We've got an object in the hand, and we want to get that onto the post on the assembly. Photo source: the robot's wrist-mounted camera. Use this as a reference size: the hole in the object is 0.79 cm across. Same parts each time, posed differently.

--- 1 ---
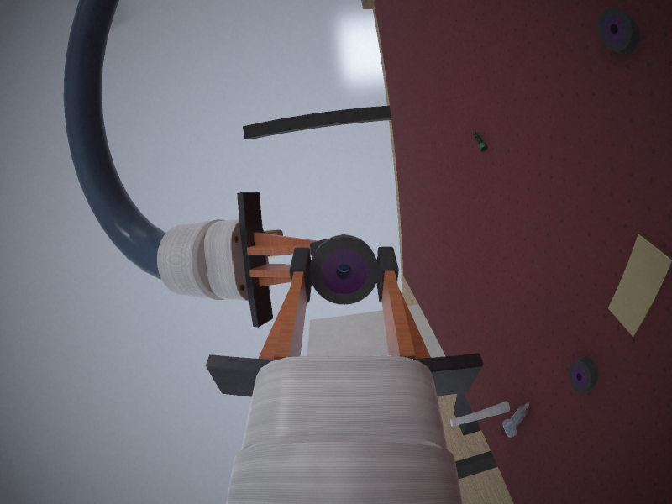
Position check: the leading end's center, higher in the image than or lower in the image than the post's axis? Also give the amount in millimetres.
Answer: higher, 0.3 mm
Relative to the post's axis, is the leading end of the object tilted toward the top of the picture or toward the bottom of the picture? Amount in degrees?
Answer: 0 degrees
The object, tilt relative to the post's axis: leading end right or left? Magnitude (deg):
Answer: 0 degrees

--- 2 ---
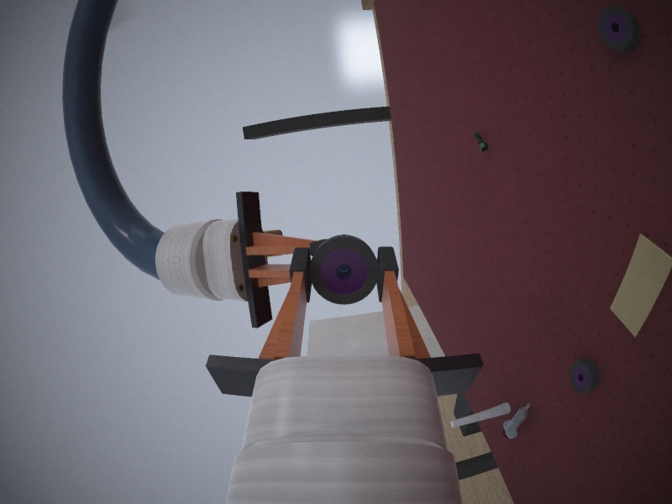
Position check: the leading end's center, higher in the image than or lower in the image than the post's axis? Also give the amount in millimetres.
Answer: lower, 0.3 mm
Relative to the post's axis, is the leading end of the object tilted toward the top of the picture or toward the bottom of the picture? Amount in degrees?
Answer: 0 degrees
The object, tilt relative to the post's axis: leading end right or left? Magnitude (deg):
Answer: 0 degrees

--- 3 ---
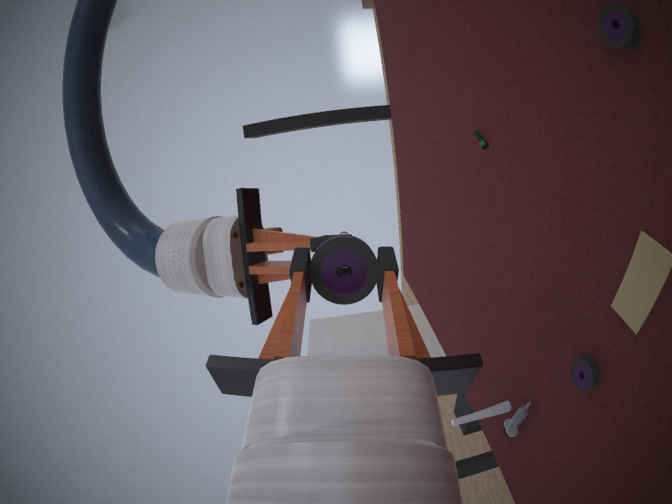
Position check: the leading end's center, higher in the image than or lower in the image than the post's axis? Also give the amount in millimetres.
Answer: lower, 2.6 mm
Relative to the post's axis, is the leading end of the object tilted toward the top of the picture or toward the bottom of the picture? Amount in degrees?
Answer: 0 degrees
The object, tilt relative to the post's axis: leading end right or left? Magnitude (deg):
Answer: 0 degrees

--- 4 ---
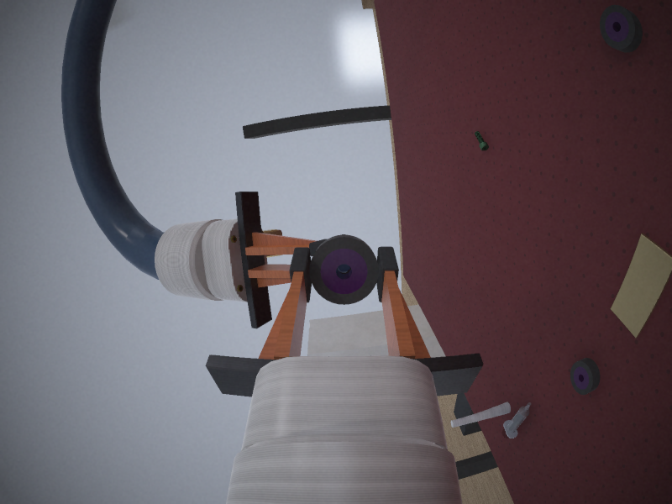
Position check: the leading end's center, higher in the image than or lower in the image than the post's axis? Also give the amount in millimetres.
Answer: lower, 0.1 mm
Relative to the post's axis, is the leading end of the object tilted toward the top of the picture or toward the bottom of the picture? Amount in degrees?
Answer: 0 degrees
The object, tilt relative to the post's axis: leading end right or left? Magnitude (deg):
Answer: 0 degrees

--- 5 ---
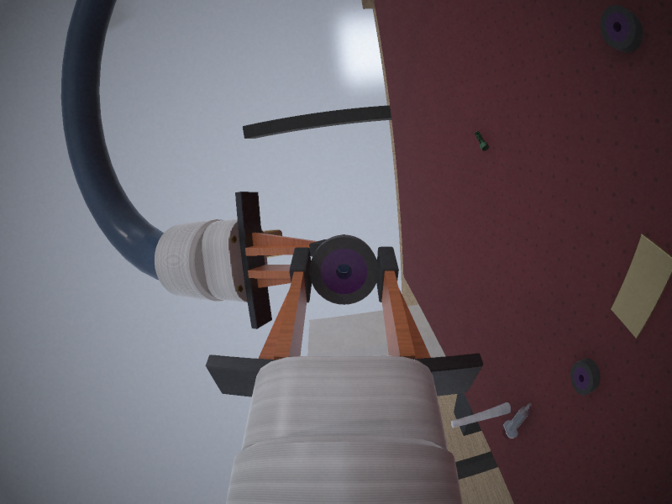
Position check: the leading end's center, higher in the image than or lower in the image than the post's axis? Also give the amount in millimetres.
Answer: 0.0 mm
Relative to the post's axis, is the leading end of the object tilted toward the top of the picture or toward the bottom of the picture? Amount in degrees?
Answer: 0 degrees
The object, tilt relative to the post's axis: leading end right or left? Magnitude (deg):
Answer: 0 degrees

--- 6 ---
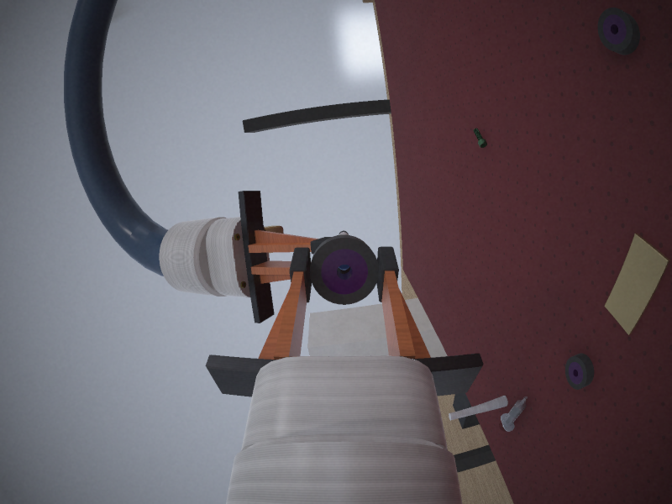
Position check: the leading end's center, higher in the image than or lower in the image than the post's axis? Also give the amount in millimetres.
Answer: higher, 0.2 mm
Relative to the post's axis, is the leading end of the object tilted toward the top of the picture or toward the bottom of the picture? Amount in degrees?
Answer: 0 degrees
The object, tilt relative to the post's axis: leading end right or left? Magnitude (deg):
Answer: left, 3 degrees
